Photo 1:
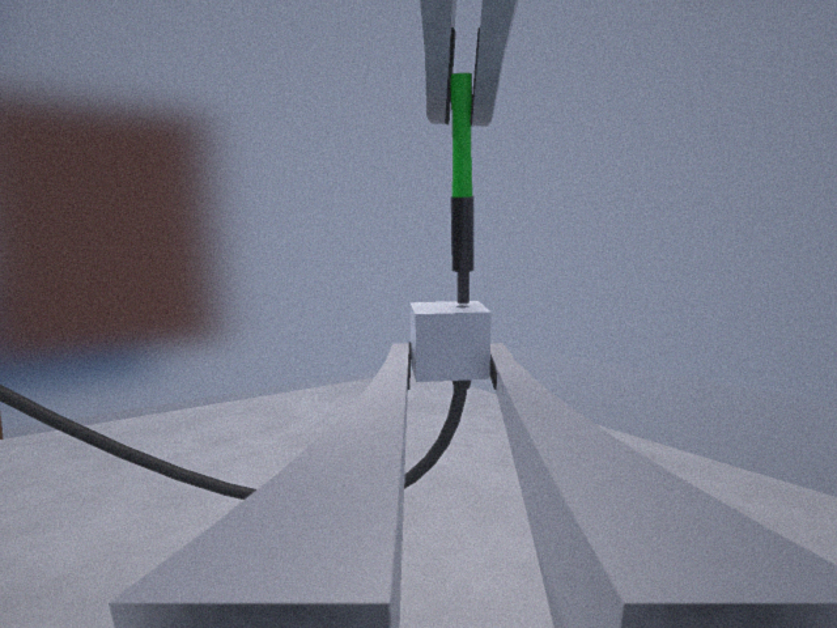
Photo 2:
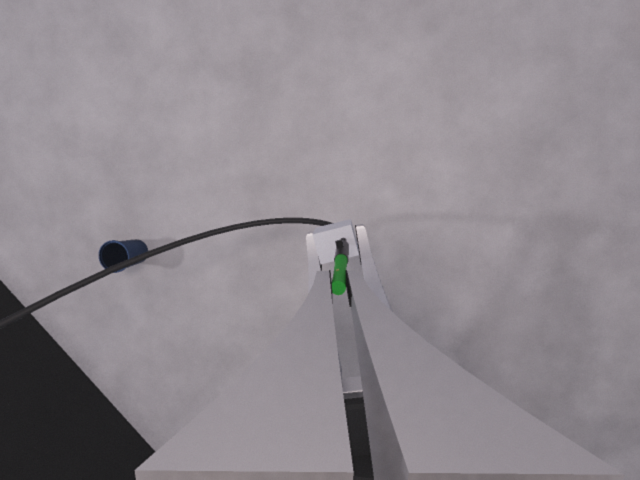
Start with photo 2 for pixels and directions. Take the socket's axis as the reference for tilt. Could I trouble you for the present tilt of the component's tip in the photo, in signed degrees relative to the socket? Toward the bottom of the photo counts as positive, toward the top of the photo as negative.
-4.4°
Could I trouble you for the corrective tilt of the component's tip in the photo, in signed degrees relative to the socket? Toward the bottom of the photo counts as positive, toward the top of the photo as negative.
+4.4°
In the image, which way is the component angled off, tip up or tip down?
Tip up
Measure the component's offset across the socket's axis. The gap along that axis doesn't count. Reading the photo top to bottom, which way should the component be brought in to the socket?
Toward the bottom
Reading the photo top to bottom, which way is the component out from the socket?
Toward the top
